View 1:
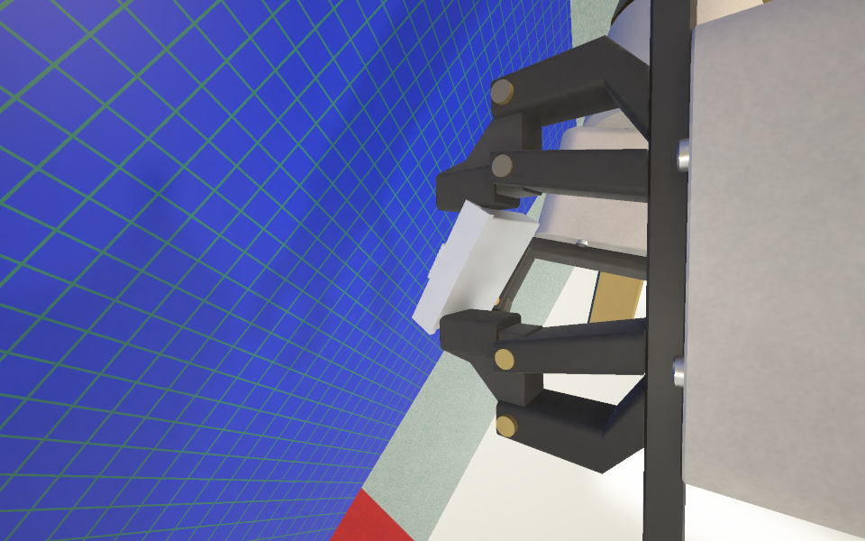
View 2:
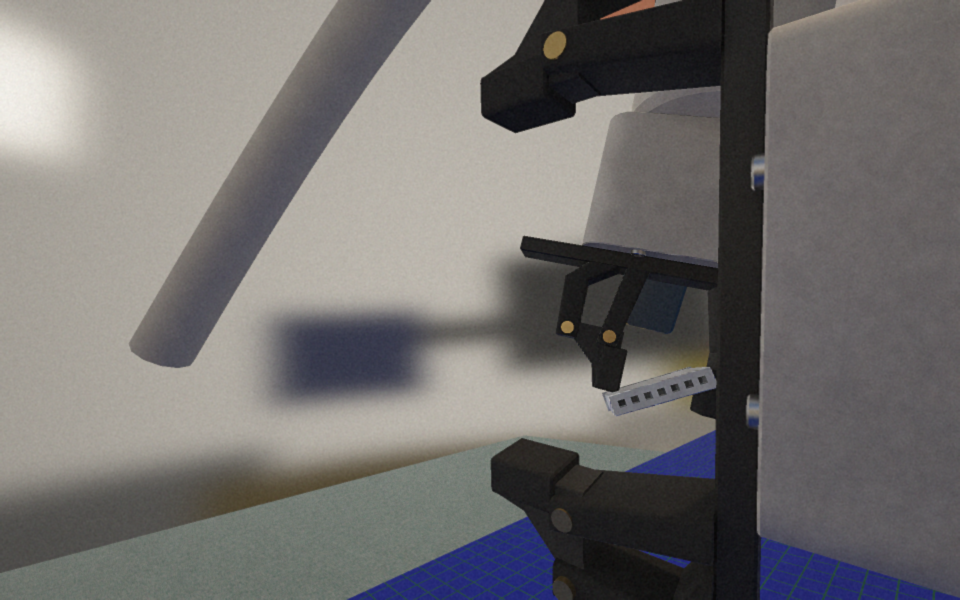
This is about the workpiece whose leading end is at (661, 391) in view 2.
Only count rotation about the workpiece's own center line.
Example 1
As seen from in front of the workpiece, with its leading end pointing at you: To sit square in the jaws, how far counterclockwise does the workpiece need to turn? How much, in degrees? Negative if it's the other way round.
-31.7

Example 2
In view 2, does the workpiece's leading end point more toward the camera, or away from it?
toward

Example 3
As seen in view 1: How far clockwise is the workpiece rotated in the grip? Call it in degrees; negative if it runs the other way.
31.7

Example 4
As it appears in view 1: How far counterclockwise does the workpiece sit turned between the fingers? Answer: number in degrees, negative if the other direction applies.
-31.7
